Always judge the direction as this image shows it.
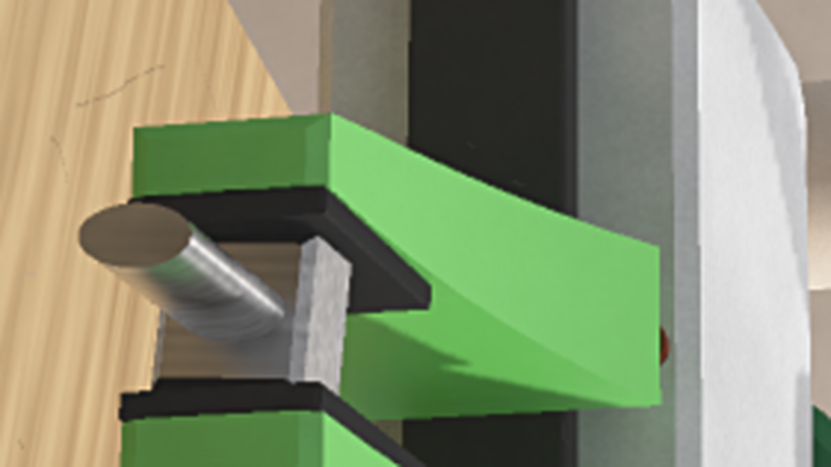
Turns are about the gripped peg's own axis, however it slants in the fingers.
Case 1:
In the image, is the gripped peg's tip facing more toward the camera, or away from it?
toward

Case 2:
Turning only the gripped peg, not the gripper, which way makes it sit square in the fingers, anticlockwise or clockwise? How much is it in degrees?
5° anticlockwise
